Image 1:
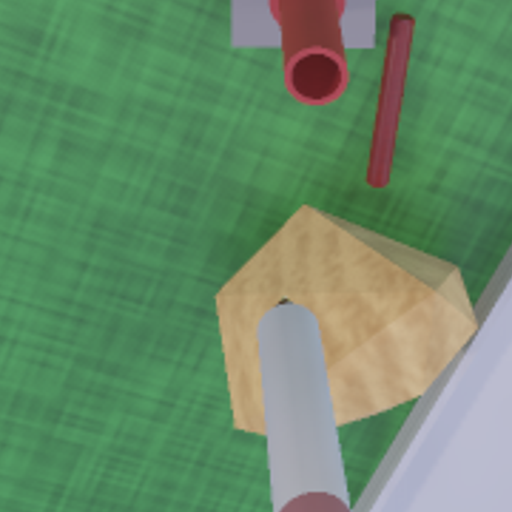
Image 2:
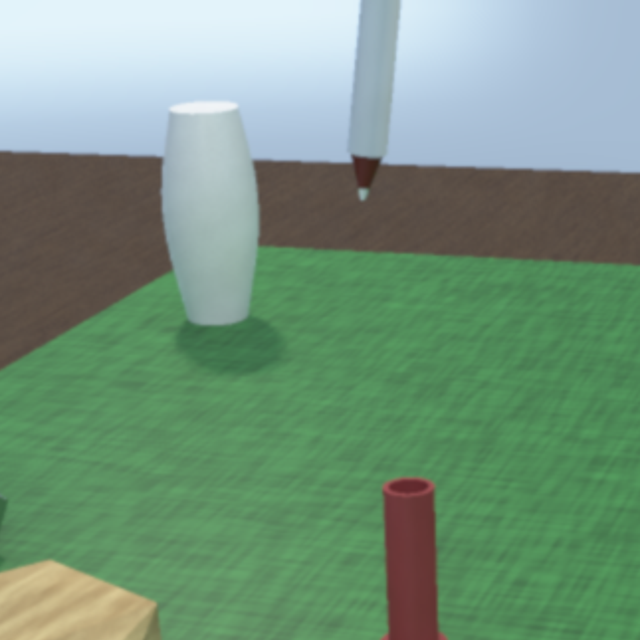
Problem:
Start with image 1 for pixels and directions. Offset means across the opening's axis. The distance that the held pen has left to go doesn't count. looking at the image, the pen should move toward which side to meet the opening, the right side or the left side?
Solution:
the right side
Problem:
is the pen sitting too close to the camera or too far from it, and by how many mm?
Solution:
too far from the camera, 6.8 mm
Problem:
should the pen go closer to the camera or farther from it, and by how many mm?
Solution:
closer to the camera, 6.8 mm
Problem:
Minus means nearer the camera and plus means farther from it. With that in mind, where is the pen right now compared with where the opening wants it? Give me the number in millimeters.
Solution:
+6.8 mm
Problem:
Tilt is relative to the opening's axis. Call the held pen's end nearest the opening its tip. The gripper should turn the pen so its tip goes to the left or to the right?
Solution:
So the tip goes to the right.
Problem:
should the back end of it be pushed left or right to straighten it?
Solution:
left
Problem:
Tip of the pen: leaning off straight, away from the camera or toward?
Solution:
Away
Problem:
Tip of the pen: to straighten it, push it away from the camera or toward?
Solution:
Toward
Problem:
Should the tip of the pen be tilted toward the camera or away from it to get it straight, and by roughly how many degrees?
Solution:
Toward the camera, 7°
